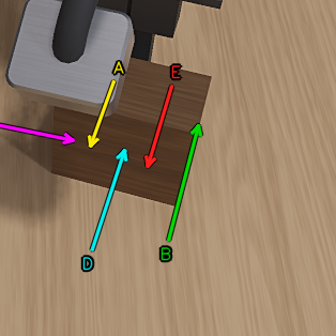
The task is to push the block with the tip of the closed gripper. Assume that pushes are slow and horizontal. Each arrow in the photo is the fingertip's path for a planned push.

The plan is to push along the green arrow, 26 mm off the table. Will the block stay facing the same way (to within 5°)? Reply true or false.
false
